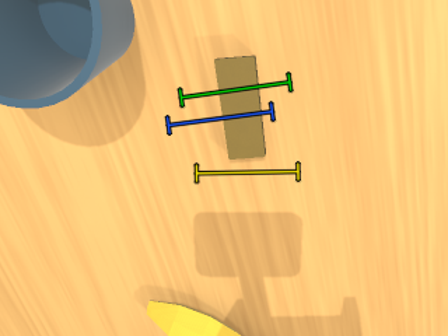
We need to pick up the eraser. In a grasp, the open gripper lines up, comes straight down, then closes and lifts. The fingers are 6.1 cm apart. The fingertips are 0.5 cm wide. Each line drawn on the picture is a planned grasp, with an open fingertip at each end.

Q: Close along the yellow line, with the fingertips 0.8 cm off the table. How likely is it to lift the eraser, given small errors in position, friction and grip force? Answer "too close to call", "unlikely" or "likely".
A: unlikely
